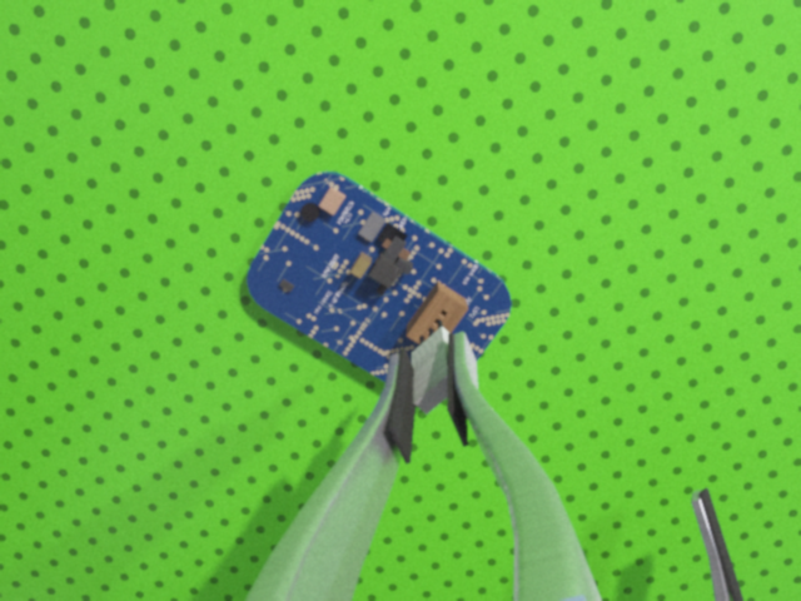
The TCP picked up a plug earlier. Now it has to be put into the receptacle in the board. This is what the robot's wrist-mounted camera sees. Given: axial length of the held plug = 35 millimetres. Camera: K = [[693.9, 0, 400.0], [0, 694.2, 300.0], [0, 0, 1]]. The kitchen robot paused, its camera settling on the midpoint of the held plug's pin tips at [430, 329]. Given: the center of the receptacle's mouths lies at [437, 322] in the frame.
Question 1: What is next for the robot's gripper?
Swing the plug's back end 7.0° towards the camera, pivoting on its tip. Roll it 11.4° counterclockwise, as seen from its back end. Move the plug 2.1 mm right and 5.2 mm away from the camera. Then slide it straight in.

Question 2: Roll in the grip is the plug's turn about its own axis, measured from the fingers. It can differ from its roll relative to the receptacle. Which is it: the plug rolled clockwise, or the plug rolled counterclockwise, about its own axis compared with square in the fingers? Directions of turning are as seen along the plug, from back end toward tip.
counterclockwise

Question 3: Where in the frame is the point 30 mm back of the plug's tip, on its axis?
[436, 385]

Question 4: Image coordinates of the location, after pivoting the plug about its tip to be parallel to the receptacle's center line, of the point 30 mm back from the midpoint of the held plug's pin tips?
[434, 371]

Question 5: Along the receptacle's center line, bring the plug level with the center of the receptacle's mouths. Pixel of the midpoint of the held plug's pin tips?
[428, 307]
